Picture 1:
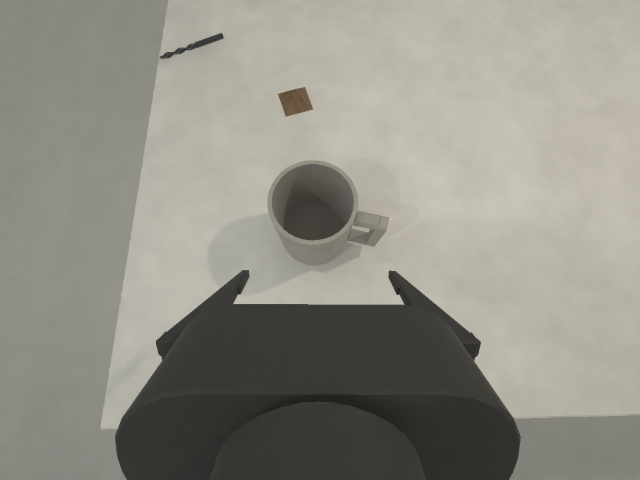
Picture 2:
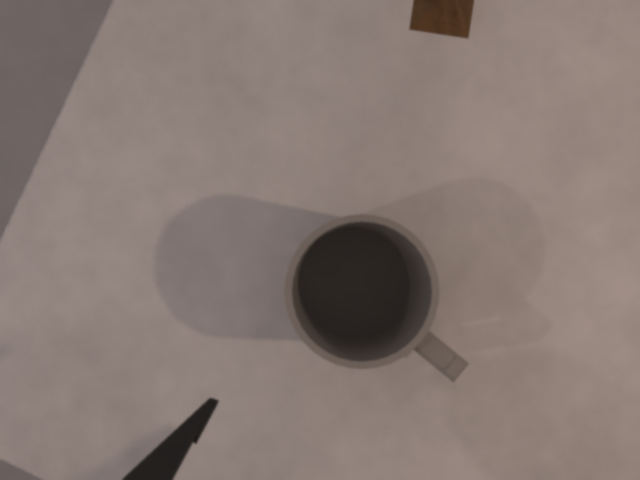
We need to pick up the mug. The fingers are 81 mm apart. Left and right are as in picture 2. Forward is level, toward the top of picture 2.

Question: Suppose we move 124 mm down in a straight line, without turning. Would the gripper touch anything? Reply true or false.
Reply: false
